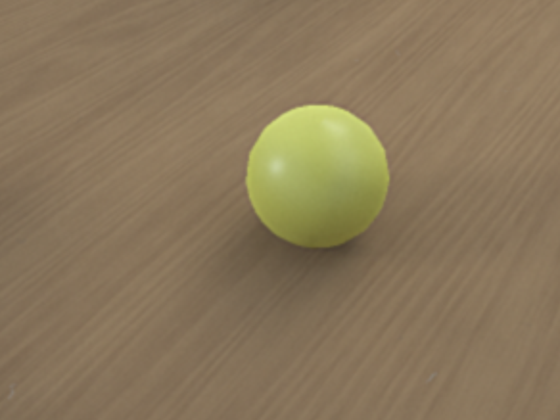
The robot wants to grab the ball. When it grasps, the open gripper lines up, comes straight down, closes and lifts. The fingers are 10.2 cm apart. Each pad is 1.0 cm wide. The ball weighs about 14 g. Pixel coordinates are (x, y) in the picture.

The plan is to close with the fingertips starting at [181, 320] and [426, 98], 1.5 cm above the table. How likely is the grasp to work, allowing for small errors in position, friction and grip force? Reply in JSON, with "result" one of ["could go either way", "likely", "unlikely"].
{"result": "likely"}
